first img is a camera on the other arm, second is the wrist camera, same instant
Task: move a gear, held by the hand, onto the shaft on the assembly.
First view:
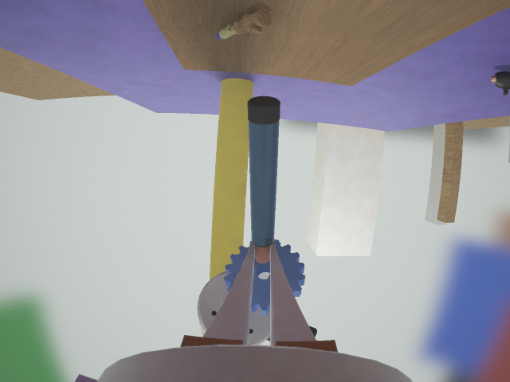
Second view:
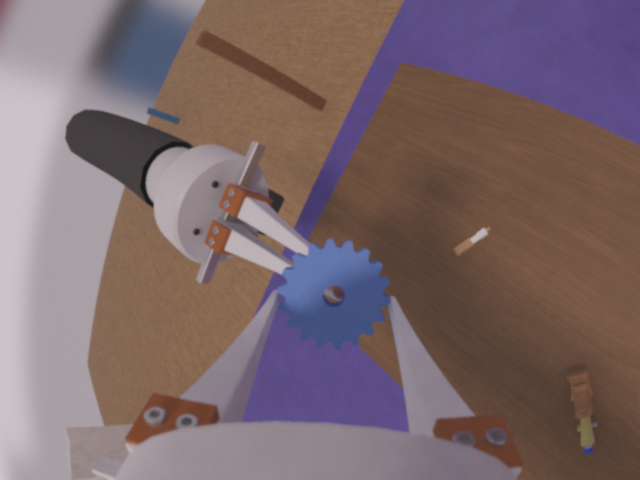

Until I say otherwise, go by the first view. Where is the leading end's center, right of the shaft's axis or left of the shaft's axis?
right
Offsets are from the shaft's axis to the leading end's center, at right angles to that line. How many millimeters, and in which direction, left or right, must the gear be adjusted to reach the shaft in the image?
1 mm, left
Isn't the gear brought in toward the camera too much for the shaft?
Yes
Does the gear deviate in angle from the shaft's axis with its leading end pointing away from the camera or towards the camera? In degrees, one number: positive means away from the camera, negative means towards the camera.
-10
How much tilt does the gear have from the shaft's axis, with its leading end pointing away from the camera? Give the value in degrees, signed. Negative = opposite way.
-10
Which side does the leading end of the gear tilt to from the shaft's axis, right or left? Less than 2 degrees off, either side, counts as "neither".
left
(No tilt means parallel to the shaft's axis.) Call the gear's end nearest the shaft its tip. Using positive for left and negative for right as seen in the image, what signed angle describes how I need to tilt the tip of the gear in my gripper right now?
-4°
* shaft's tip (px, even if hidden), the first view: (262, 259)
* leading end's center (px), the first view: (264, 272)
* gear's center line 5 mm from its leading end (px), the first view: (264, 275)
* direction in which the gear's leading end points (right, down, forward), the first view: [-0.08, -0.70, -0.71]
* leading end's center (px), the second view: (334, 292)
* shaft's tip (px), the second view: (339, 291)
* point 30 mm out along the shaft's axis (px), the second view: (326, 303)
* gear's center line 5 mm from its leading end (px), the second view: (334, 294)
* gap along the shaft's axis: 11 mm
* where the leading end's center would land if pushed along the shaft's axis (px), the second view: (338, 288)
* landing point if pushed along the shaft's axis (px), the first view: (264, 260)
